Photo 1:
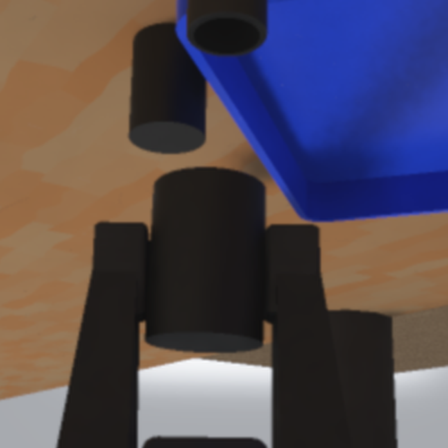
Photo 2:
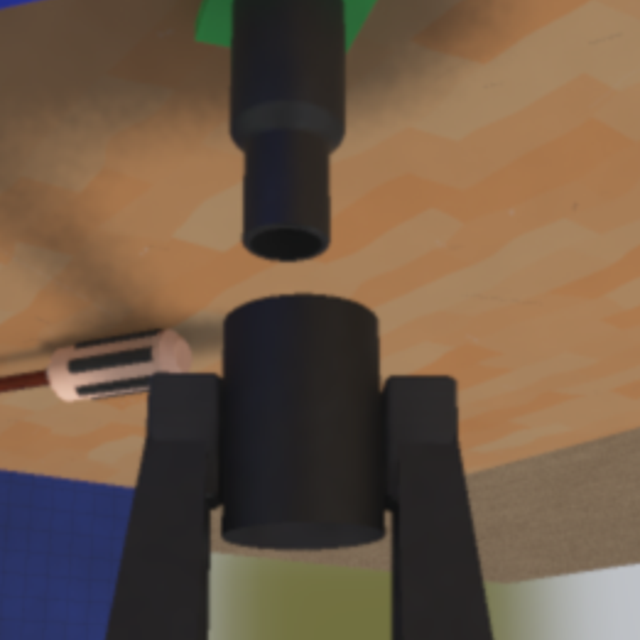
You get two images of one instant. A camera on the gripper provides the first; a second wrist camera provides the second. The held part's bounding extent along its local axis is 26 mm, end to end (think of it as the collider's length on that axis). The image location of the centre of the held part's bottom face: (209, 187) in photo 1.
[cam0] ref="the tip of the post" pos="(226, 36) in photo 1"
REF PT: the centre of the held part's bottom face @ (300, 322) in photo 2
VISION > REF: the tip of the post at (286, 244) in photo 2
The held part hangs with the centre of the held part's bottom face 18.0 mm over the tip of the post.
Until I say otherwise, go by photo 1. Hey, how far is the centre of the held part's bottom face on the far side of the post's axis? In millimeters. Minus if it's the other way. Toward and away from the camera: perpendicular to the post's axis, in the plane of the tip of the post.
16.7

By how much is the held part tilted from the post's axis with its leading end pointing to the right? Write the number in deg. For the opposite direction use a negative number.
1

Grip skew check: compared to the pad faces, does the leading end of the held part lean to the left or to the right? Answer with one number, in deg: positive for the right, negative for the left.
1

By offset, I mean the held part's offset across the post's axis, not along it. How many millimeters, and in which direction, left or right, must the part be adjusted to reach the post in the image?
2.3 mm, right

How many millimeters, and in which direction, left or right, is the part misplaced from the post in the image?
2.3 mm, left

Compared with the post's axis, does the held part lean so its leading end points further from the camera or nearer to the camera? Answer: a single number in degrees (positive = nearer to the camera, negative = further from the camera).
0
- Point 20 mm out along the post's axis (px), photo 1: (224, 159)
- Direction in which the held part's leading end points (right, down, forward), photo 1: [0.03, -0.96, 0.26]
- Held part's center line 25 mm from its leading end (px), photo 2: (303, 528)
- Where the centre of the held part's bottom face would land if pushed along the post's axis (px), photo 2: (301, 186)
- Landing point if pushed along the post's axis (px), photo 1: (211, 89)

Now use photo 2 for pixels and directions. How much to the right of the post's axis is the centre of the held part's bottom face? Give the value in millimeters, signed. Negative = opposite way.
2.0
